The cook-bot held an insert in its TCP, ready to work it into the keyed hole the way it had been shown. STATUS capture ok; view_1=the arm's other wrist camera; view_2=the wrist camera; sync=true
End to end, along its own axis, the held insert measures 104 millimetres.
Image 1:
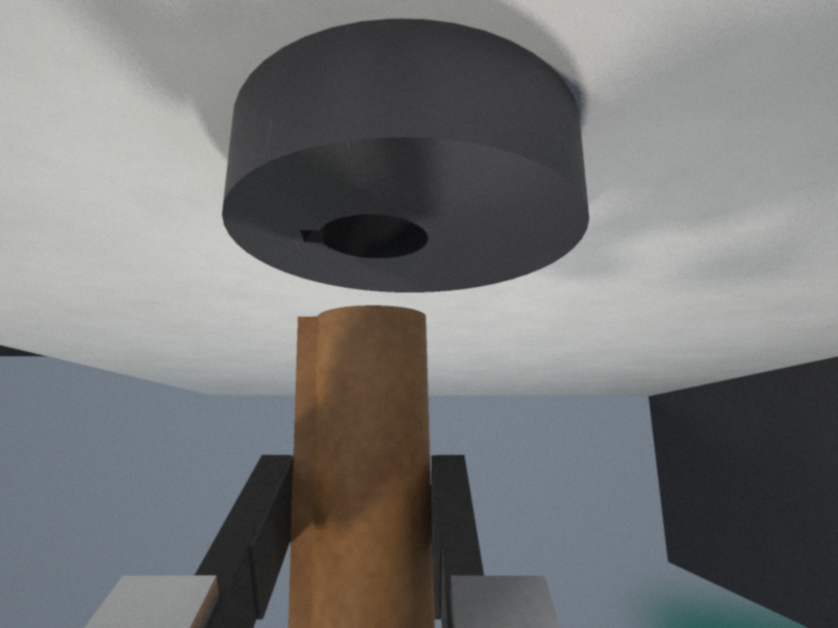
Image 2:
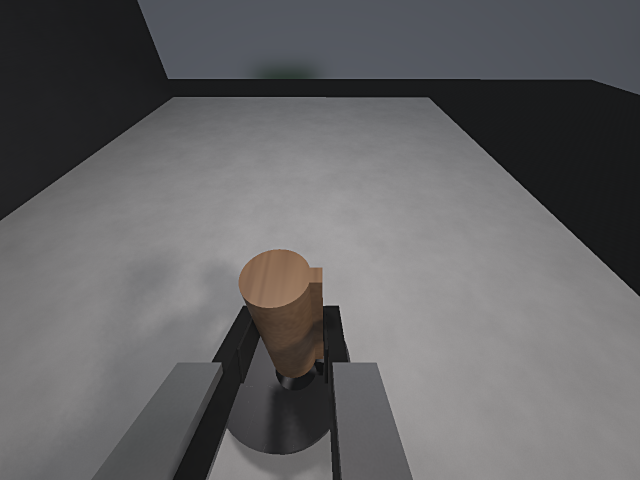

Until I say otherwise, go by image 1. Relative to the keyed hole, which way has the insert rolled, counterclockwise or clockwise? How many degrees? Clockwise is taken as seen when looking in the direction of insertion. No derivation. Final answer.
counterclockwise, 5 degrees
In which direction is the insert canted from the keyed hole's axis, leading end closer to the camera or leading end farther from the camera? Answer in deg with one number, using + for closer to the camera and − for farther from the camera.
+2
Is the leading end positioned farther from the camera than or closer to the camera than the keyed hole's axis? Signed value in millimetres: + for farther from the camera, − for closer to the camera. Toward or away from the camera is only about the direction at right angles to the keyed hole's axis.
+2.3
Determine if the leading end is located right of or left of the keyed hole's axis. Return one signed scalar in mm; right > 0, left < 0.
+0.1
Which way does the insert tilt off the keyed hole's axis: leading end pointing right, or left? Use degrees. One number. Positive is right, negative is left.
-2
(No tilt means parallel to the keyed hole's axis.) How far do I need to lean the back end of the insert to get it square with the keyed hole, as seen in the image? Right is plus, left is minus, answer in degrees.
-2°
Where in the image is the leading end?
(372, 317)
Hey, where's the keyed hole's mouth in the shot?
(374, 238)
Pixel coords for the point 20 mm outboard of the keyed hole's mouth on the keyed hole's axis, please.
(372, 295)
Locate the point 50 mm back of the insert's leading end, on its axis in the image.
(372, 476)
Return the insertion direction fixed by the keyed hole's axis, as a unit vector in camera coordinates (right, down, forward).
[0.00, -0.97, 0.26]
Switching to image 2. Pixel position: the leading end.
(294, 353)
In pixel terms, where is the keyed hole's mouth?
(296, 366)
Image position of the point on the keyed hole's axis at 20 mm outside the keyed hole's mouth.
(294, 359)
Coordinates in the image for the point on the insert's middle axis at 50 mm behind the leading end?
(287, 324)
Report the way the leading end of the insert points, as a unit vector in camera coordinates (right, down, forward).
[0.02, 0.71, 0.70]
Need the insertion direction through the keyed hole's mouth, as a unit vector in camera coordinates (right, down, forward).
[0.00, 0.69, 0.72]
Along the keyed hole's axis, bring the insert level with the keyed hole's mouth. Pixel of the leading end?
(296, 363)
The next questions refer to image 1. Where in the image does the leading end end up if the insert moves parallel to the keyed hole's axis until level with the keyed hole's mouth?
(374, 241)
